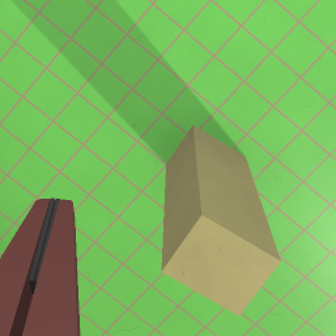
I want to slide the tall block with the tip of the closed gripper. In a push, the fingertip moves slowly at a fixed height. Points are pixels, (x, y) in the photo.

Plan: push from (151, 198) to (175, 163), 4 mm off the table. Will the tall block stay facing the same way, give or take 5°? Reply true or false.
false
